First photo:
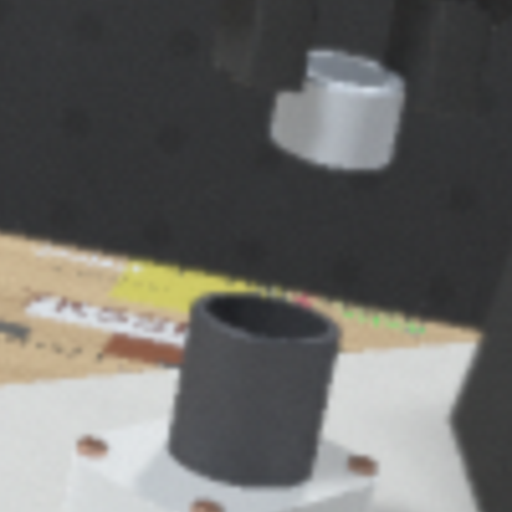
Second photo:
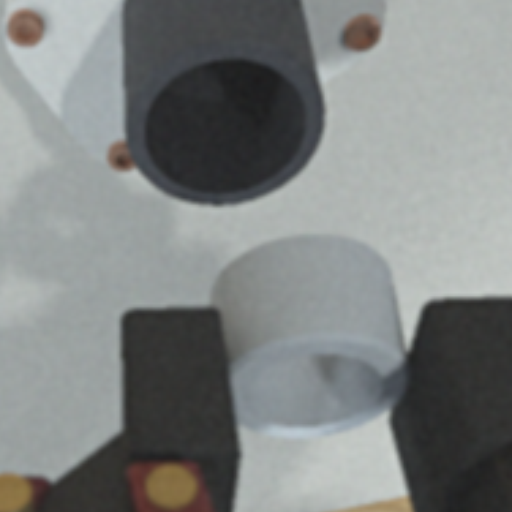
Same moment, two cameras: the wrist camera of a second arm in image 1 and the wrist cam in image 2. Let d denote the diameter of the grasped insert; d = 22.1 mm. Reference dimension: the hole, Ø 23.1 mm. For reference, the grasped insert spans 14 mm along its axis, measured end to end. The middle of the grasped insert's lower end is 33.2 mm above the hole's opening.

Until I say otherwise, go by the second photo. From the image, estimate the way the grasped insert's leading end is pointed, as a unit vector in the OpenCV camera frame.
[-0.02, -0.86, 0.51]
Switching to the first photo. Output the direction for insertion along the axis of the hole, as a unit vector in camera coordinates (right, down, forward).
[-0.09, 0.91, 0.40]
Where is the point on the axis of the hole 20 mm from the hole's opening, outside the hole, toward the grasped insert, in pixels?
(285, 213)
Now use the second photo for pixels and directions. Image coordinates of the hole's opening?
(225, 130)
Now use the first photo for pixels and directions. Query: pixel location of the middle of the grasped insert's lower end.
(330, 145)
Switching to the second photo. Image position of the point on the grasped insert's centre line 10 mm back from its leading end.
(309, 362)
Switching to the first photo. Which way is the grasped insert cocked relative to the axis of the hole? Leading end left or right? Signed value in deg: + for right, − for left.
-2
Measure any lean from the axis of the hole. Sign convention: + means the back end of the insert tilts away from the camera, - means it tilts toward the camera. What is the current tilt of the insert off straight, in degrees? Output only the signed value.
-6
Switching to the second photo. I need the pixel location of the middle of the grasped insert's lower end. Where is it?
(300, 294)
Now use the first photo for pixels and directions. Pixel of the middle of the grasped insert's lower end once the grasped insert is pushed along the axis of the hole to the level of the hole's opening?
(298, 317)
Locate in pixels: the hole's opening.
(267, 316)
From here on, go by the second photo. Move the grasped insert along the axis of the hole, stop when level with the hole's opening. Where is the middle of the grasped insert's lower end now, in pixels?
(271, 125)
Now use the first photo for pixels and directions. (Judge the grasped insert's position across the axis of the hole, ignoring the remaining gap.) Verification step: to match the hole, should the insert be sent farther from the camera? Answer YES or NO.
NO
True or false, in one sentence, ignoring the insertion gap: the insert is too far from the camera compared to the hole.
True, it is too far from the camera.
